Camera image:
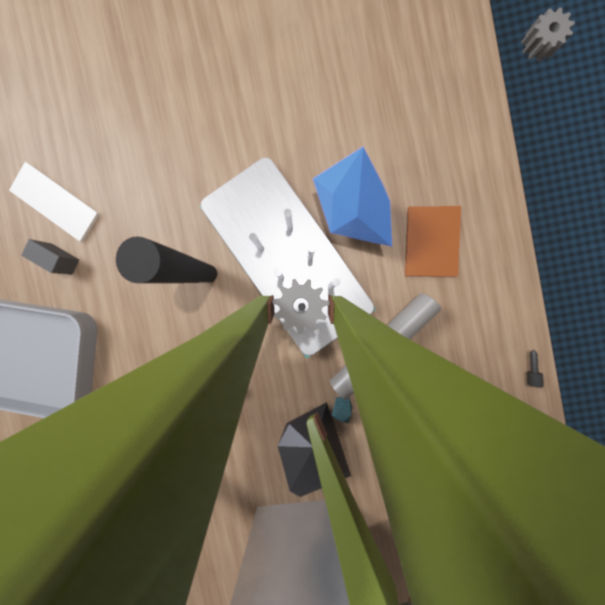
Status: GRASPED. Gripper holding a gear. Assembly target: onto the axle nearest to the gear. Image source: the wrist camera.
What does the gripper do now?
It's lined up and straight, so push it straight on.
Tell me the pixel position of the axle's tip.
[301, 306]
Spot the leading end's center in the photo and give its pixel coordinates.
[300, 305]
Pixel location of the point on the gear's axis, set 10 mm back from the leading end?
[300, 305]
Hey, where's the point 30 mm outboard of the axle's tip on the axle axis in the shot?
[301, 306]
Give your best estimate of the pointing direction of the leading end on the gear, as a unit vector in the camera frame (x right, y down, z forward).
[0.00, 0.02, 1.00]
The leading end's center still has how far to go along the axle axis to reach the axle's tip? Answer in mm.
Hard to tell from nearly end-on: probably 35 to 54 mm. A side view would settle it.
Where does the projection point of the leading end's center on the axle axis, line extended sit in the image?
[301, 306]
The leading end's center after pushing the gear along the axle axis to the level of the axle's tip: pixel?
[301, 305]
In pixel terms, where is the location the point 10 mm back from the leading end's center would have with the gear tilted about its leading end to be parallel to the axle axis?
[300, 305]
